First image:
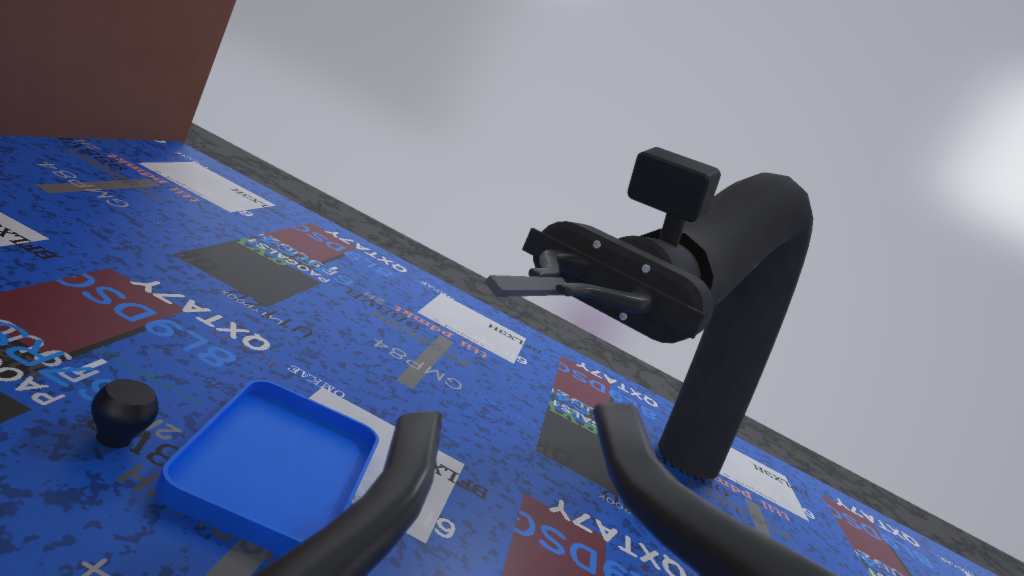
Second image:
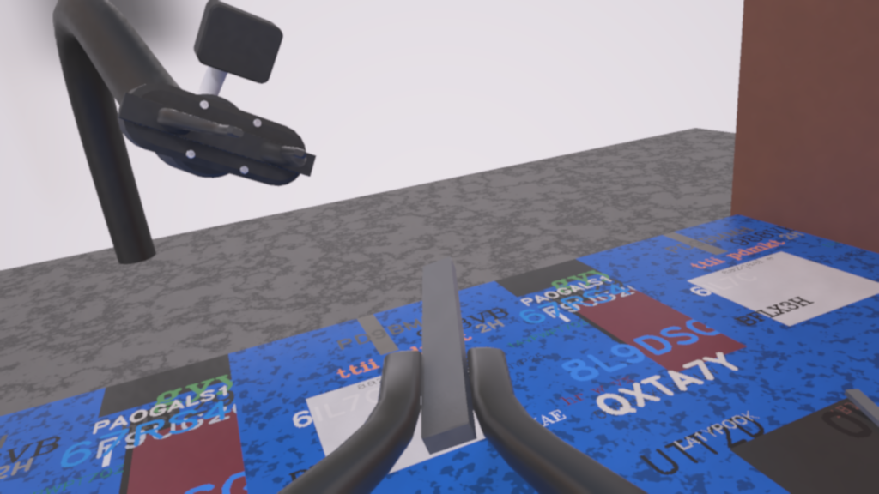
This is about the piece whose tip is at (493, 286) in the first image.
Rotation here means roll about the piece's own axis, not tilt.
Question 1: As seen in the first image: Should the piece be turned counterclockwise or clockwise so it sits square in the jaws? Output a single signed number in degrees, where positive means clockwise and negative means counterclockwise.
-20
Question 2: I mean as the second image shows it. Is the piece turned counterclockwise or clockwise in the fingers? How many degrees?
Counterclockwise, 20 degrees
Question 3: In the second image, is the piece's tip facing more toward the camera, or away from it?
Away
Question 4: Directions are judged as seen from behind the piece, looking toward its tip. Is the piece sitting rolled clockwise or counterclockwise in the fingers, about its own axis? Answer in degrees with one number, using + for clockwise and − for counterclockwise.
-20
